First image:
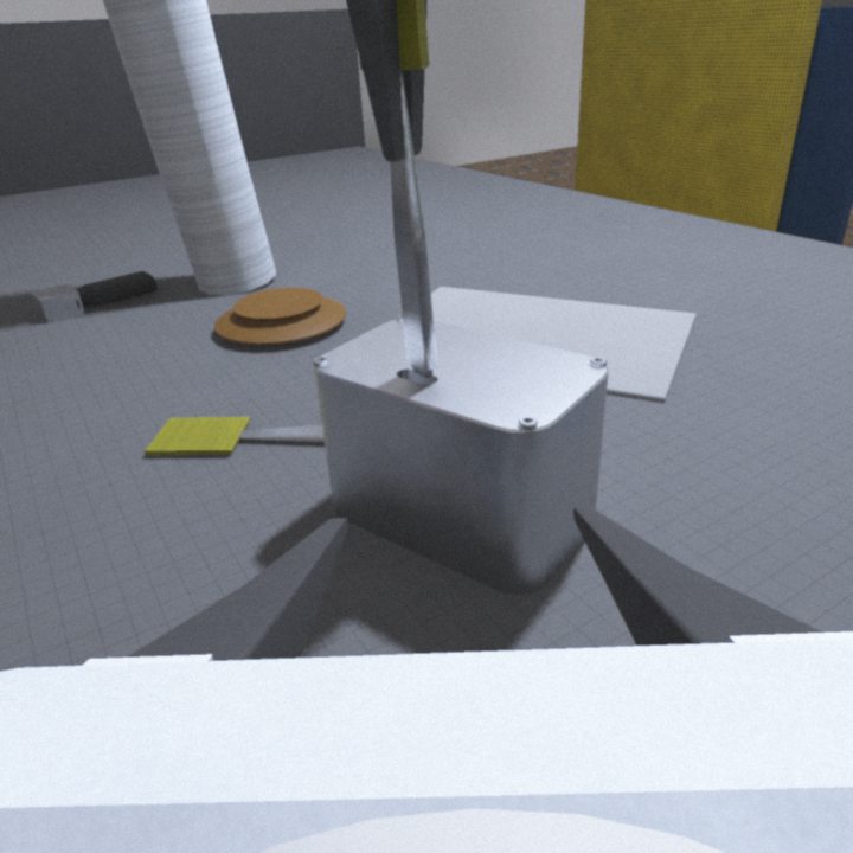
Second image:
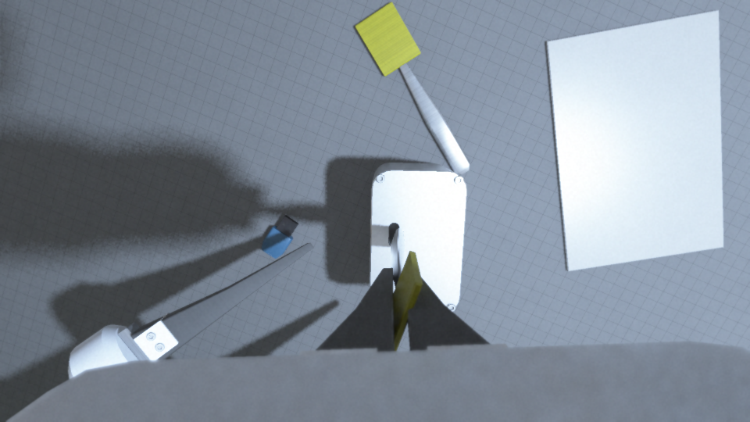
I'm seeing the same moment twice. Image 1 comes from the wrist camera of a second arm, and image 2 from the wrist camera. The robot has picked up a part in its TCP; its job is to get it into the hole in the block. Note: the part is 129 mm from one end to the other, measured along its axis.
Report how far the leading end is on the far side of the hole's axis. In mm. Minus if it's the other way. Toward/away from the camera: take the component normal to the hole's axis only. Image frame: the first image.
0.6
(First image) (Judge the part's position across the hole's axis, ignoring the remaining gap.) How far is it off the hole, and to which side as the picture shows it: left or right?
2.2 mm to the right
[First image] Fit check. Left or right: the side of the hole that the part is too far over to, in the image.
Right
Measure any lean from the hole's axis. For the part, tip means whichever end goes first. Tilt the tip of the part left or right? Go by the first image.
Left
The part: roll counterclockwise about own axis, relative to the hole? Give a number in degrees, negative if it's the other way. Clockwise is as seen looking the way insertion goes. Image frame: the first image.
-18
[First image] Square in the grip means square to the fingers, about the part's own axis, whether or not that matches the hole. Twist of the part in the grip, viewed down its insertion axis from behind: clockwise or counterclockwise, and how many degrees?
Clockwise 23°
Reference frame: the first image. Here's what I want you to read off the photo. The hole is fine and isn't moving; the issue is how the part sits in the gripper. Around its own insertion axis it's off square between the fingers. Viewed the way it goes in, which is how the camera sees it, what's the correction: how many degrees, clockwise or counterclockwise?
23 degrees counterclockwise
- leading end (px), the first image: (423, 373)
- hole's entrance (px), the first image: (416, 376)
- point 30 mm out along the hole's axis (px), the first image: (411, 288)
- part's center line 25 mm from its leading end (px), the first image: (416, 301)
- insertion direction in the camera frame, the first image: [0.05, 0.87, 0.49]
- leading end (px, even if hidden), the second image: (396, 237)
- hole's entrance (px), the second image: (393, 234)
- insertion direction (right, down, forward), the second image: [0.02, -0.18, 0.98]
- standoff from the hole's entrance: 0.6 mm
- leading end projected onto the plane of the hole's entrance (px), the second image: (396, 237)
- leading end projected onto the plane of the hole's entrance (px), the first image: (423, 375)
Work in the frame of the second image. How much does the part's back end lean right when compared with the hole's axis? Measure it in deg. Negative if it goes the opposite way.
-1
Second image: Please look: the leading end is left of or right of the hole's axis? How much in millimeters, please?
1.8 mm right
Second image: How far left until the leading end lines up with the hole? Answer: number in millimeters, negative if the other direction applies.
1.8
